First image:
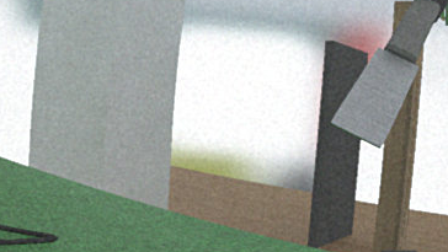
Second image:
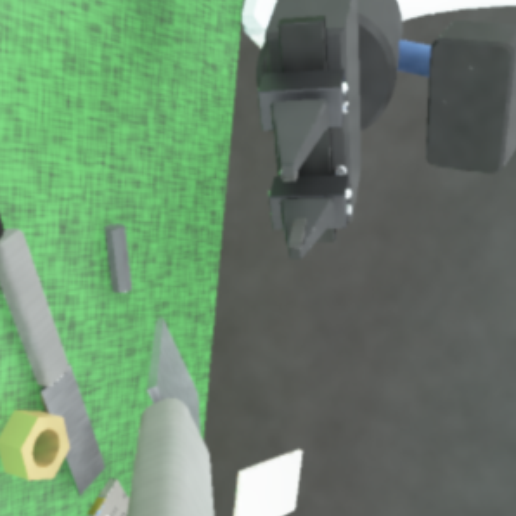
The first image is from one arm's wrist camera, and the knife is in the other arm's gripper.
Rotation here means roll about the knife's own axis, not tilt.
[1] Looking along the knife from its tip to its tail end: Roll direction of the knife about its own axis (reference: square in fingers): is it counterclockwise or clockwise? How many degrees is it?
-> 26° clockwise

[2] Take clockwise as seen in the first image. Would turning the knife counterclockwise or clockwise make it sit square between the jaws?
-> Counterclockwise

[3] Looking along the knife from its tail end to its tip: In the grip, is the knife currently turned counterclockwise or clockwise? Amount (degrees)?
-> 26° counterclockwise

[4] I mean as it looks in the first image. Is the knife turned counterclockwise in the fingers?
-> No
